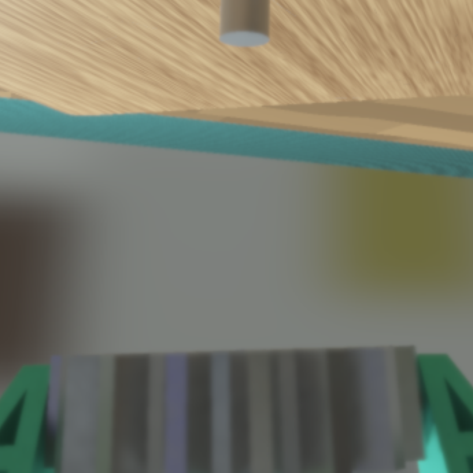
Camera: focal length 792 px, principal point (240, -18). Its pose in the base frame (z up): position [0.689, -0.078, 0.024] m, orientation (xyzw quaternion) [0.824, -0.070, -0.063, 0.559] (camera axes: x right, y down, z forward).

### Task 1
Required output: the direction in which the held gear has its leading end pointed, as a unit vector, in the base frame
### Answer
[-0.06, -0.04, -1.00]
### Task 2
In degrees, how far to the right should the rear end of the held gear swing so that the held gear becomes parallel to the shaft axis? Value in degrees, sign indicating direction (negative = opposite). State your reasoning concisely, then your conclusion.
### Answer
Leading end at (234, 350)
10 mm back along its center line: (236, 438)
If it were straight, that would be at (232, 438)
The difference has a component of 4.1 px to the right
At about 7.96 px/mm, that's 4.1 / 7.96 = 0.5 mm
Its rear end leans asin(0.5 / 10) = 3° that way, so its leading end points to the left
Final answer: -3
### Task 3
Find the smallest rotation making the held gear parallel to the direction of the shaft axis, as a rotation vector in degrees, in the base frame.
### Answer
[3, -4, 0]
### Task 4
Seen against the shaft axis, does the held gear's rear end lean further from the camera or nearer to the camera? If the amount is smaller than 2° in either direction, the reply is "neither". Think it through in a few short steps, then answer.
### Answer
If it were straight, the held gear would be seen about 93° from end-on
It's seen about 90° from end-on
Its rear end leans 93 - 90 = 3° nearer to the camera, so its leading end points further from the camera
Final answer: nearer
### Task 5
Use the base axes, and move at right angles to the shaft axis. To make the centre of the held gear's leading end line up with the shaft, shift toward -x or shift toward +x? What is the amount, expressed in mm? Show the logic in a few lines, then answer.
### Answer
Move to the right ≈ 0.2 mm, along [0.98, -0.19, 0.00]
Move further from the camera ≈ 2.6 mm, along [-0.19, -0.98, 0.00]
x: 0.2 × 0.98 + 2.6 × -0.19 = -0.3 mm
Final answer: 0.3 mm -x
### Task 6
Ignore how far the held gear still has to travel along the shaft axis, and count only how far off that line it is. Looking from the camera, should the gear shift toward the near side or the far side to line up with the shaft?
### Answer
Far side
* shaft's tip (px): (244, 39)
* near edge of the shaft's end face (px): (244, 31)
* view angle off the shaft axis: 73°
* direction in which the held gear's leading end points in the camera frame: [-0.03, -0.91, 0.42]
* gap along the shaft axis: 43.4 mm
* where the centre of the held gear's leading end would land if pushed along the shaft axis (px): (243, 34)
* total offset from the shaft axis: 2.6 mm
